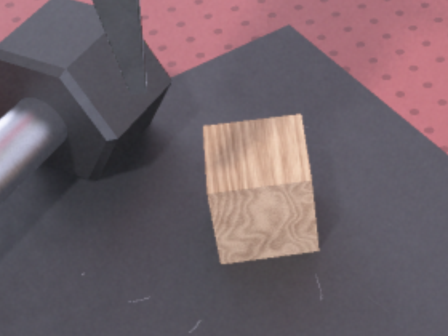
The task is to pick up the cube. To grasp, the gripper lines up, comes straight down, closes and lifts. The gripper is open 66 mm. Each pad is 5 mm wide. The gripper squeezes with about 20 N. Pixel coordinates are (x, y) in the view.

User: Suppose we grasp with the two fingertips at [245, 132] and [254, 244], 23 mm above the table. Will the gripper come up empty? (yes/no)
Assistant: no
